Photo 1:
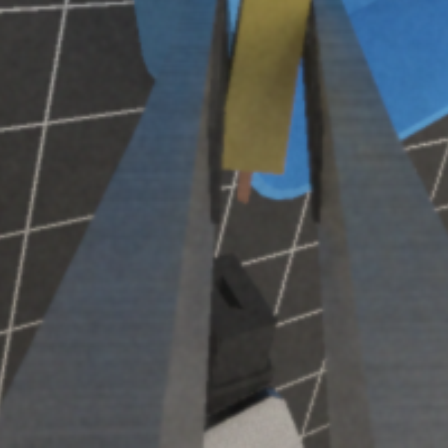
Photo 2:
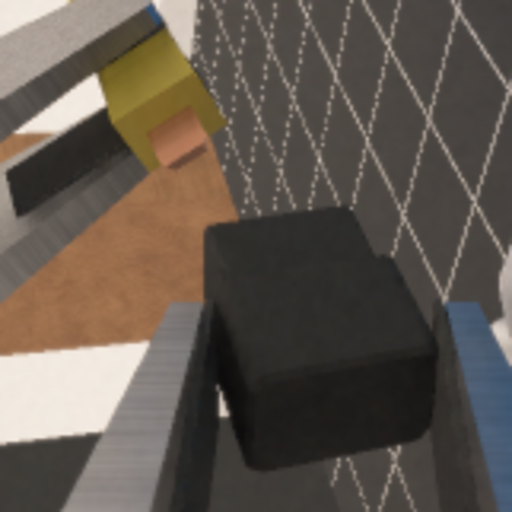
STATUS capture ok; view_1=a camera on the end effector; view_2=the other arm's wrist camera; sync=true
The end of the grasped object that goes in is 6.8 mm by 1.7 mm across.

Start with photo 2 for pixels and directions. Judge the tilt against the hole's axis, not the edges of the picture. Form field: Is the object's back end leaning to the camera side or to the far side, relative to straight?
The back end leans 3.8° to the far side.
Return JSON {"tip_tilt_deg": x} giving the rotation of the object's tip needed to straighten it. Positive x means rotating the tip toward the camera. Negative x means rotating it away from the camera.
{"tip_tilt_deg": -3.8}
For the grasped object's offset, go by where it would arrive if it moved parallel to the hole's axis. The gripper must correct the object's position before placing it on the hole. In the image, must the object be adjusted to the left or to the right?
To the right
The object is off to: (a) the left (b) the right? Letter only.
a
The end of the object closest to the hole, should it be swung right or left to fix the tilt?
It should be swung left.
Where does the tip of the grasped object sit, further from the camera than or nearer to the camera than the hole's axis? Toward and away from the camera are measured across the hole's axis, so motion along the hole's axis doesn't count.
Further
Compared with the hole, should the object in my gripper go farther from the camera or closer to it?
It should go closer to the camera.
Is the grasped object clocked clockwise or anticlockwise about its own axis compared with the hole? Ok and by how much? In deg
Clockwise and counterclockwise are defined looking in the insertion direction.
28.6° clockwise
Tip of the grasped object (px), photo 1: (242, 189)
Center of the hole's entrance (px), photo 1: (227, 293)
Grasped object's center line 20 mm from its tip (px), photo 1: (260, 77)
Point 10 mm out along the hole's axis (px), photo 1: (238, 244)
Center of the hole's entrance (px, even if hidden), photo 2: (276, 252)
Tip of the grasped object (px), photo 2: (188, 157)
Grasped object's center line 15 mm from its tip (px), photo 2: (159, 99)
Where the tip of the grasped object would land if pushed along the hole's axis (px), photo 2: (238, 290)
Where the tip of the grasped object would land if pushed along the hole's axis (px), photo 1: (212, 319)
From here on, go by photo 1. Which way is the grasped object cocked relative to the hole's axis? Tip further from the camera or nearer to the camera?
Further
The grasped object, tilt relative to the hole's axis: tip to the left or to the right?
Right
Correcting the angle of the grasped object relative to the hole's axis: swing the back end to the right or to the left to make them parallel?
Right
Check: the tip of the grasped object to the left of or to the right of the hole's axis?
Left
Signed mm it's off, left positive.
1.3 mm
